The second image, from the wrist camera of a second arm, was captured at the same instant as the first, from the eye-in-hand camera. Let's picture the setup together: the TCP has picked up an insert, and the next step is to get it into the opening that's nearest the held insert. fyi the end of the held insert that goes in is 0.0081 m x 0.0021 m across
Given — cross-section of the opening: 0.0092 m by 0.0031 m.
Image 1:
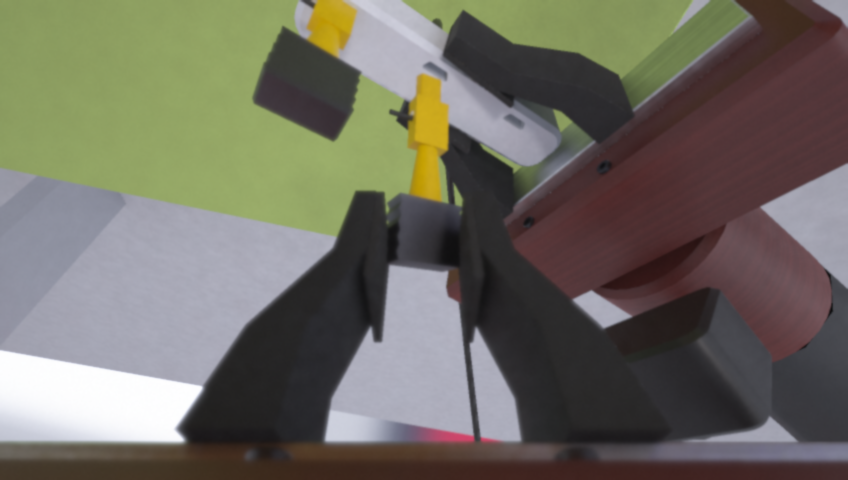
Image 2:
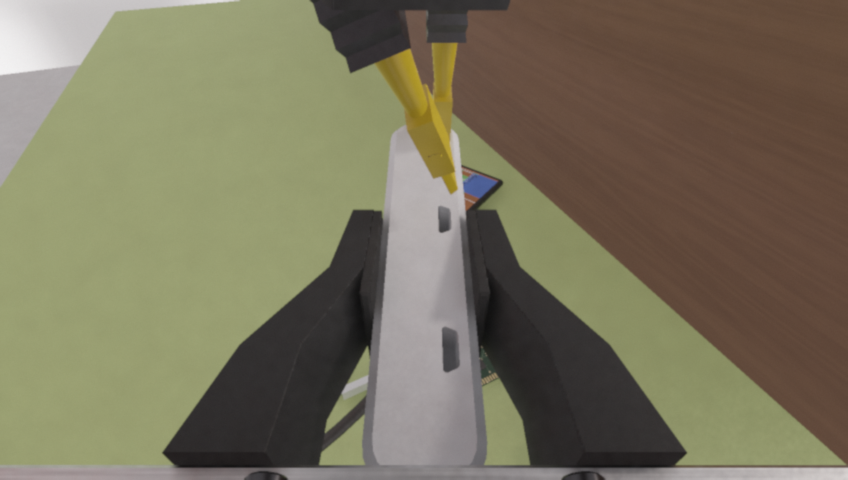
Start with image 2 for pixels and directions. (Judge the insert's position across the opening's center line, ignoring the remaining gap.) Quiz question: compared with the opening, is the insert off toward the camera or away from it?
Away from it
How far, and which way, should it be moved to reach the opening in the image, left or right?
1.2 mm left
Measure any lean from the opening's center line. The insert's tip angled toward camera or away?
away
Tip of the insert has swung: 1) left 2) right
2
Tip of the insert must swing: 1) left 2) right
1
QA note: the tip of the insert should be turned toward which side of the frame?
Left
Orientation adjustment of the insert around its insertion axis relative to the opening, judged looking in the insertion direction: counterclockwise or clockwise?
clockwise
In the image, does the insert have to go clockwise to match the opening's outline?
Yes.
